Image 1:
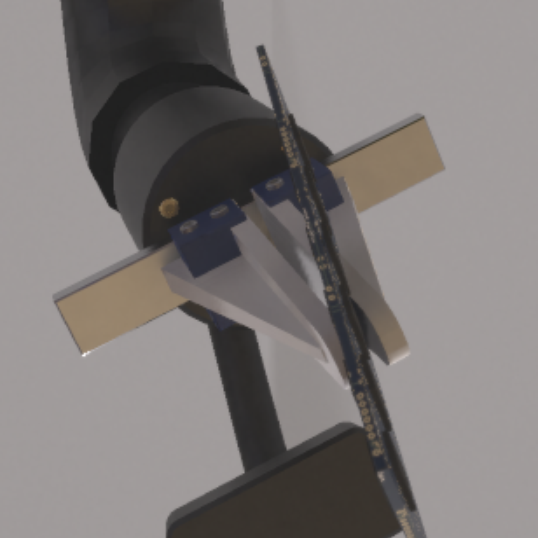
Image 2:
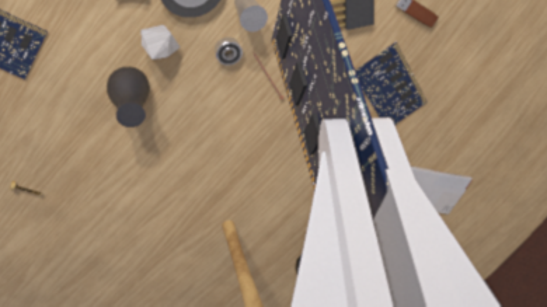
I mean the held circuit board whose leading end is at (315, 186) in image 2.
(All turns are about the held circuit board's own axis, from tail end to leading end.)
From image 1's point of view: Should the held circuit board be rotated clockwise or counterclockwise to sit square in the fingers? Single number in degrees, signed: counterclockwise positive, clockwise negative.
14
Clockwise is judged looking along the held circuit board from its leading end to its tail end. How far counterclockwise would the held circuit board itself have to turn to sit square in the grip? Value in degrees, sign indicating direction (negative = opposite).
14
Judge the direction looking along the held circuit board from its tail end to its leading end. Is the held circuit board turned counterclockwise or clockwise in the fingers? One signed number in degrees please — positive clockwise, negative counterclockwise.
-14
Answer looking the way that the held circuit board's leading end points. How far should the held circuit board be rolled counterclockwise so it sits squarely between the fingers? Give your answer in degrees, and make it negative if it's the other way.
-14
